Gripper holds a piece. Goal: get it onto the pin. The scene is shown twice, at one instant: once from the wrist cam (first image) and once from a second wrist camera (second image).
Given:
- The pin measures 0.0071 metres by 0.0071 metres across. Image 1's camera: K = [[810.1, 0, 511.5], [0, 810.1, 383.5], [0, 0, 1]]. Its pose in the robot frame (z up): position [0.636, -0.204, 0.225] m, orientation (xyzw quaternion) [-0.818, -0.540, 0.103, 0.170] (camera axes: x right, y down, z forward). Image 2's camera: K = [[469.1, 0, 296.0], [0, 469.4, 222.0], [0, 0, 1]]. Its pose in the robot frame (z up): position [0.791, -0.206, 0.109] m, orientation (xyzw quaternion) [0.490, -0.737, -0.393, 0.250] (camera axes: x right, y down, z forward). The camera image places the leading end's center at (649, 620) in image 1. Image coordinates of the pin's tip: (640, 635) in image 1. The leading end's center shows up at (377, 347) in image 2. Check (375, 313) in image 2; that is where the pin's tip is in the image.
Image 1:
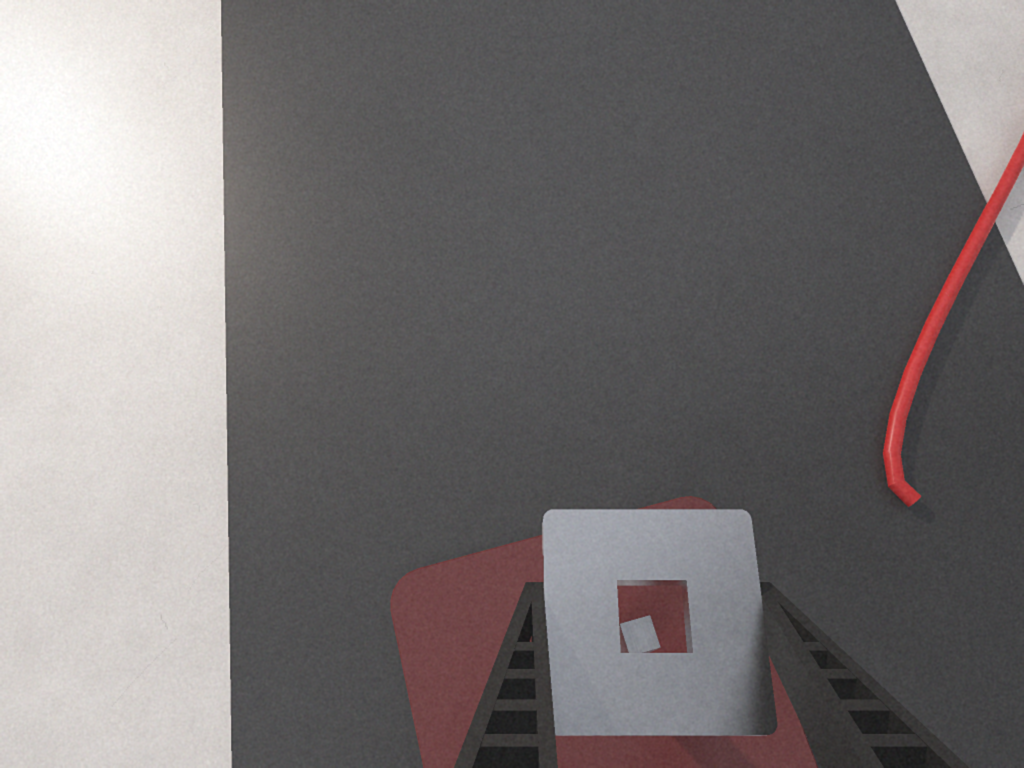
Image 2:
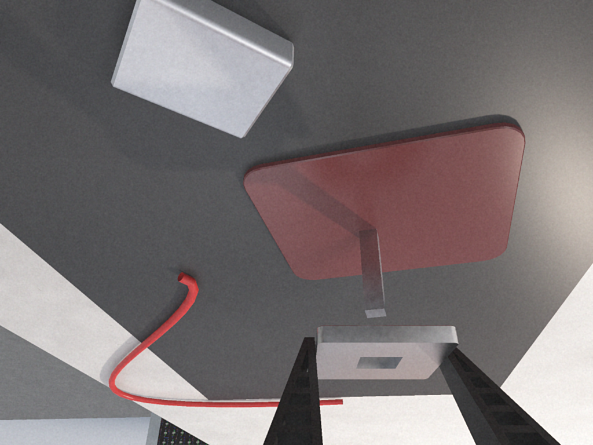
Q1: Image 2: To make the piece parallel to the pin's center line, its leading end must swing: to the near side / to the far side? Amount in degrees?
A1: Far side, 2.0°
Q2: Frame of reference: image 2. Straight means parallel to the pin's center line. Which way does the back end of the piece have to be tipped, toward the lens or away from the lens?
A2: Toward the lens
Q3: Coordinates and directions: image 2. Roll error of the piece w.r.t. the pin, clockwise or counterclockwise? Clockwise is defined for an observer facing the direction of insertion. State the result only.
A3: Clockwise
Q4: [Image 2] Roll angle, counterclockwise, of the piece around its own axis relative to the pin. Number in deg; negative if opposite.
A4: -15.4
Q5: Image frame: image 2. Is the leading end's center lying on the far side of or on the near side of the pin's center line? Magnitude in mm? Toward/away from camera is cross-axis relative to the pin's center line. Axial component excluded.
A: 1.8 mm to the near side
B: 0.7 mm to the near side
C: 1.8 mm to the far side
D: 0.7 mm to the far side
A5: C
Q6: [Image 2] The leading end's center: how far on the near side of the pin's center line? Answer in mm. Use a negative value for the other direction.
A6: -1.8
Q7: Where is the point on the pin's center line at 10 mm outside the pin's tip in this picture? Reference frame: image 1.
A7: (647, 630)
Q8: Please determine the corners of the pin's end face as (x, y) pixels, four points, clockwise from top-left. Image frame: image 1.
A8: (619, 623), (649, 615), (660, 647), (630, 656)
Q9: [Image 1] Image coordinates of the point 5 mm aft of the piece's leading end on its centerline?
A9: (653, 616)
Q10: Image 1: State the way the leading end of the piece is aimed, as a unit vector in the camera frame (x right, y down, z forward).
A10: [0.00, 0.42, 0.91]
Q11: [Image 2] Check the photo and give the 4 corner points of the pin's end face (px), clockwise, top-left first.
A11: (364, 310), (384, 308), (386, 316), (367, 317)
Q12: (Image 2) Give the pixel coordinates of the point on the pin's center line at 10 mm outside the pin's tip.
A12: (377, 339)
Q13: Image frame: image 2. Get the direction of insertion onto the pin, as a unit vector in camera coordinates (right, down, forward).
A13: [0.02, -0.82, 0.57]
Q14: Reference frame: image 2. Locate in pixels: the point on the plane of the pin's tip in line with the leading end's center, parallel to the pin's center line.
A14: (374, 315)
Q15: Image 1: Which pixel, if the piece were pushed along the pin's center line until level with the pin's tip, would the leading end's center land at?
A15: (640, 626)
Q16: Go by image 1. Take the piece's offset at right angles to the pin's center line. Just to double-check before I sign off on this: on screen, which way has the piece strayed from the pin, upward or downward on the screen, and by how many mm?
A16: Upward, 1.9 mm
